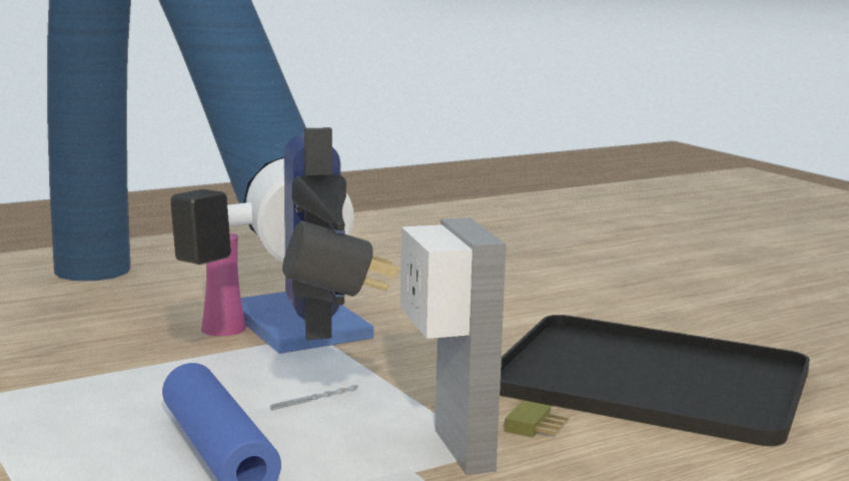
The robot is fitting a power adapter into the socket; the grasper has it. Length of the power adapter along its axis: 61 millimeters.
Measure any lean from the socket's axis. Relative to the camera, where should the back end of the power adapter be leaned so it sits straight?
Away from the camera

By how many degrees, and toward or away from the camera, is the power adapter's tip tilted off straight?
8 degrees, away from the camera.

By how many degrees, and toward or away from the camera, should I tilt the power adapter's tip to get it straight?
8 degrees, toward the camera.

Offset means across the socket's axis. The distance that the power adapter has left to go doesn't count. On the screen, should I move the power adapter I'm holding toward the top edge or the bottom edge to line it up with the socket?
bottom

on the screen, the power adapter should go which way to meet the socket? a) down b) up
a

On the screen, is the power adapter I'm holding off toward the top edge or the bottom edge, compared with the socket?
top

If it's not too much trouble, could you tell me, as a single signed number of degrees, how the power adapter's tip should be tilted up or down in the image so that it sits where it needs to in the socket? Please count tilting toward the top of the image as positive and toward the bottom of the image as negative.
+19°
